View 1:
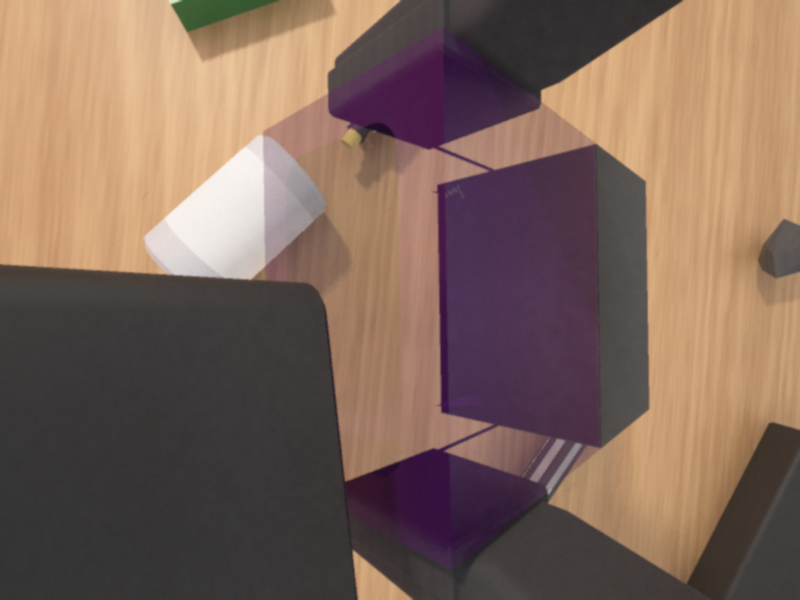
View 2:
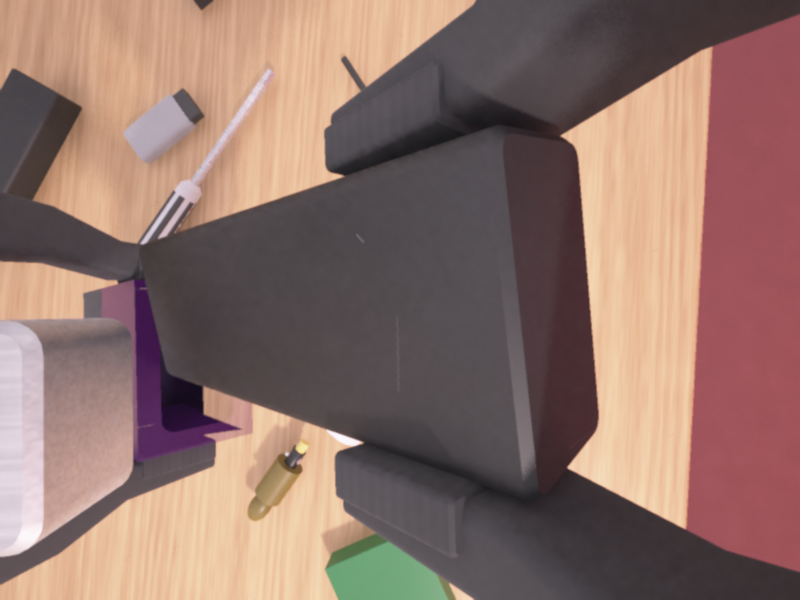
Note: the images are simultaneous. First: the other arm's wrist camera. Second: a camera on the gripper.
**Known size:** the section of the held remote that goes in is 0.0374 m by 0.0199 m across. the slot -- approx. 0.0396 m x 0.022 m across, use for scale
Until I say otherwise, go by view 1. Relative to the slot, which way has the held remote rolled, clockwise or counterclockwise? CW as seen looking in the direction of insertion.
Counterclockwise

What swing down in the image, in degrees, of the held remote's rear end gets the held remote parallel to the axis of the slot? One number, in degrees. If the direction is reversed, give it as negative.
2

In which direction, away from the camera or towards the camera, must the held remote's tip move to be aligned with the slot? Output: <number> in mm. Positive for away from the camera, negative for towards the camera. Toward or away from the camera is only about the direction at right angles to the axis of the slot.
1.7

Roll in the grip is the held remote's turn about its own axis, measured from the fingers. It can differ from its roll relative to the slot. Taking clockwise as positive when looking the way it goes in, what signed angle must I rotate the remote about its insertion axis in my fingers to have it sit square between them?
11°

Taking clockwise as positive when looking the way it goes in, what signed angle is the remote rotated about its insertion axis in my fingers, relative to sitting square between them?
-11°

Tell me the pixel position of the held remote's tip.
(288, 491)

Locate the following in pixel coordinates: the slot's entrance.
(335, 300)

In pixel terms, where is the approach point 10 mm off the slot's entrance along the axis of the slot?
(260, 301)

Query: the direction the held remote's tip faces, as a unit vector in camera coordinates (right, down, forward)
[0.69, 0.02, 0.72]

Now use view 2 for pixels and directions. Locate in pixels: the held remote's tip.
(189, 304)

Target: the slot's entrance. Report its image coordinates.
(199, 363)

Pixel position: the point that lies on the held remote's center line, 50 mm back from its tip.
(281, 305)

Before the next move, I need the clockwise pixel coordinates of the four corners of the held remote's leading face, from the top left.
(140, 247), (208, 240), (232, 354), (170, 374)

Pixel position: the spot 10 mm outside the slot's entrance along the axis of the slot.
(212, 365)

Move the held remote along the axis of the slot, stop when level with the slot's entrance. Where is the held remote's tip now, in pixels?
(176, 306)

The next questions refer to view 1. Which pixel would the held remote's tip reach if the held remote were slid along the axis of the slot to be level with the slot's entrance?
(371, 459)
